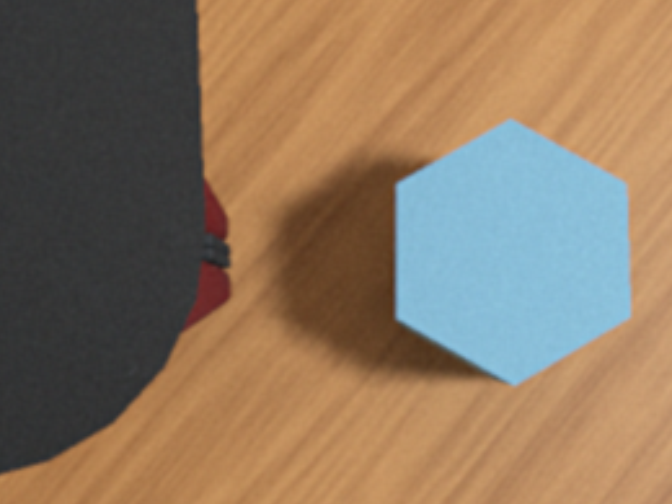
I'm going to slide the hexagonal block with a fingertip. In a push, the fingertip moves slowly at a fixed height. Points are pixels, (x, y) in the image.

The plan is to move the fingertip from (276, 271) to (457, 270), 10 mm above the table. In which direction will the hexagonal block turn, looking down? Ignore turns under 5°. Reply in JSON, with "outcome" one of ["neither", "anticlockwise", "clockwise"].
{"outcome": "neither"}
